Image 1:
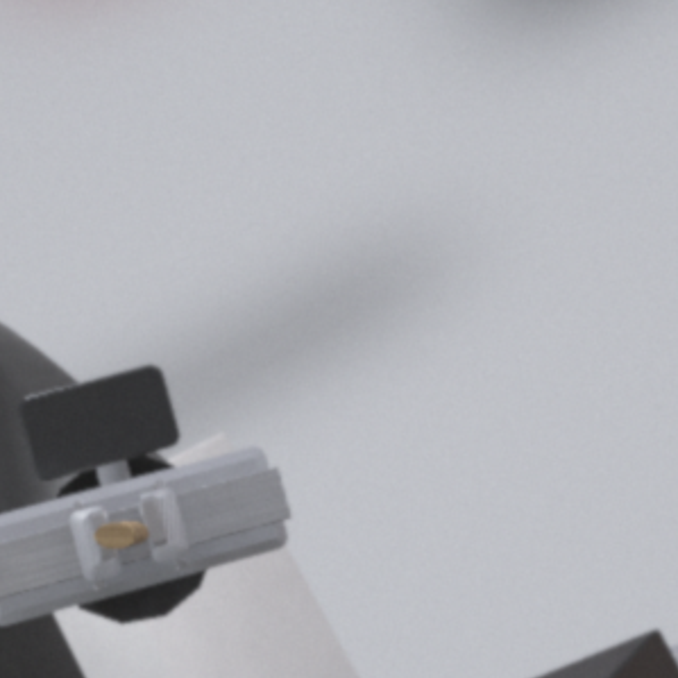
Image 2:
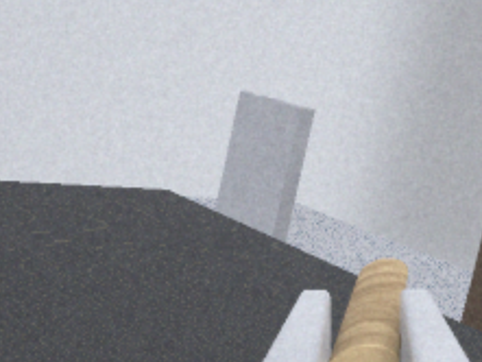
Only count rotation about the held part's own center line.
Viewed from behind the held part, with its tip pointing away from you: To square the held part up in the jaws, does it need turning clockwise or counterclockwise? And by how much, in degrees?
clockwise, 16.5°
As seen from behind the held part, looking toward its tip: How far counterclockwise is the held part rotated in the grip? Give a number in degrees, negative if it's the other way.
16.5
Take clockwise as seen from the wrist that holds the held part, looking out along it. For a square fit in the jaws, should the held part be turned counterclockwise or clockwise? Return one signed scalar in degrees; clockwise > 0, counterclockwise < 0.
16.5
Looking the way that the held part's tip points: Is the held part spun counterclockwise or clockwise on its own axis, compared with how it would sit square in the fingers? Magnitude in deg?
counterclockwise, 16.5°
